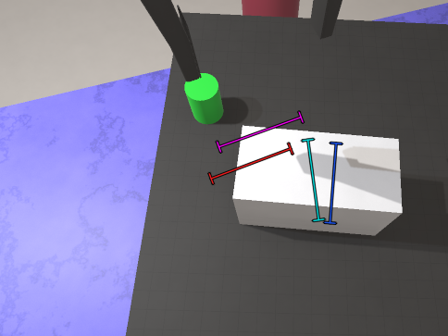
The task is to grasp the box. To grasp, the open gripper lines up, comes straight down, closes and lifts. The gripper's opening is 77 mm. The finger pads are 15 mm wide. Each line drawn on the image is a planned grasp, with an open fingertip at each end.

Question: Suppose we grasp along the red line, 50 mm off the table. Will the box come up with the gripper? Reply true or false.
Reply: false
